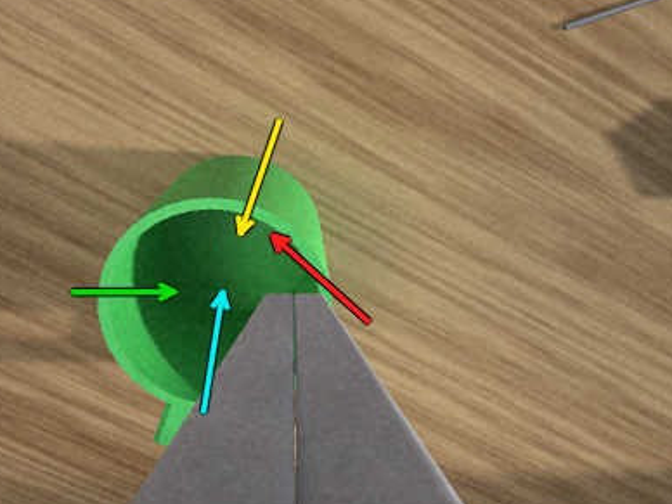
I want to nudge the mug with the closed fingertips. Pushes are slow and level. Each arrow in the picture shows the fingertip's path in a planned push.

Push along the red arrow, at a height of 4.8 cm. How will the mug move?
It slides, and turns counterclockwise by about 40° (seen from above).
